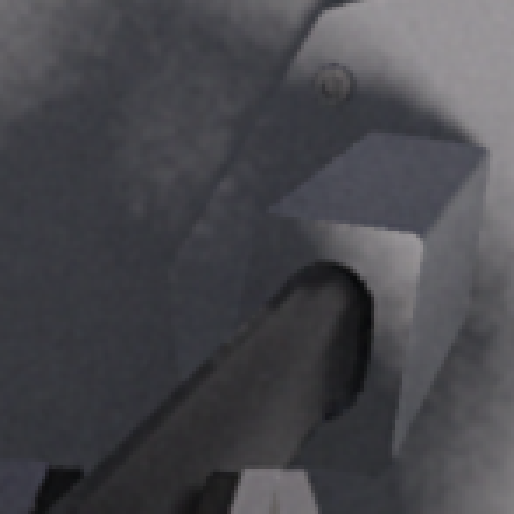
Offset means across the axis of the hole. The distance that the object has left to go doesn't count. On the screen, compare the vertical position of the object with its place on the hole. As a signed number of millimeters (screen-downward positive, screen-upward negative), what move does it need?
+1.0 mm
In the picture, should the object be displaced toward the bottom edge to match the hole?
Yes
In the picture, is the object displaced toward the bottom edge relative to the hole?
No
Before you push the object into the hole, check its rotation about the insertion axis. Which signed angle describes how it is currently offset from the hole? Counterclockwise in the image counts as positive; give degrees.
+6°
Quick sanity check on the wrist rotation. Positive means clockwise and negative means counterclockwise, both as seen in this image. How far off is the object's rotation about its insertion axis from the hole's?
-6°
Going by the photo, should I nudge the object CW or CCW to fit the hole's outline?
Nudge it 6° CW.
